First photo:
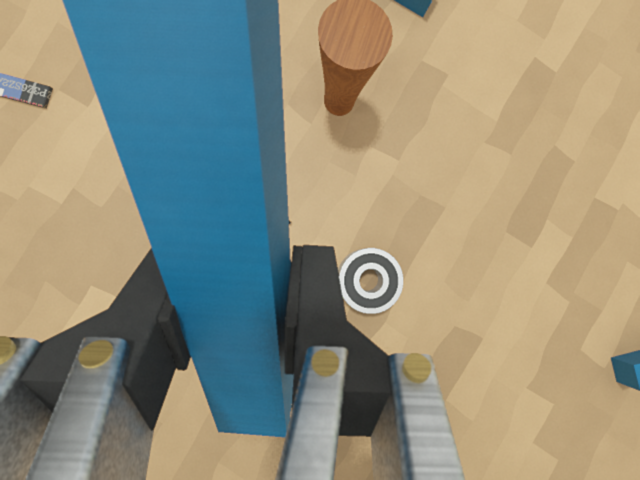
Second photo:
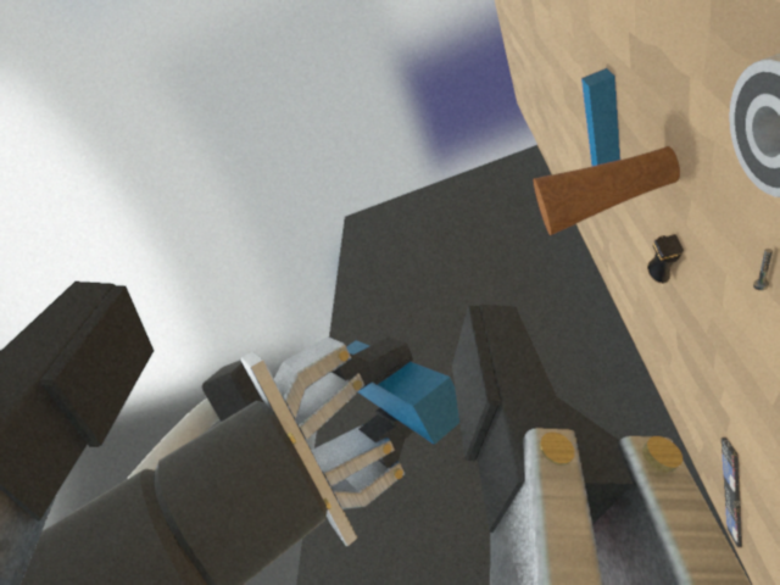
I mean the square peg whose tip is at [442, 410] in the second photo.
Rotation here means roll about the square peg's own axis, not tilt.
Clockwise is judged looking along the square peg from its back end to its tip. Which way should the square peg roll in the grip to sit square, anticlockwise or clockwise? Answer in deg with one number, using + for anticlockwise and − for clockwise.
4

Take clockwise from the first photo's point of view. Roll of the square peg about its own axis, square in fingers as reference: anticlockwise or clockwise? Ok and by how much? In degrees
4° clockwise

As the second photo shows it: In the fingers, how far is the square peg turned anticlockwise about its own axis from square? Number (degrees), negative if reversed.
4

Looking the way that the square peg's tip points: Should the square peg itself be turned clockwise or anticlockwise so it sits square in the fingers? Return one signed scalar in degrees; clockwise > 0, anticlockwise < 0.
-4

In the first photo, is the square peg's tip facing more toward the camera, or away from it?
away
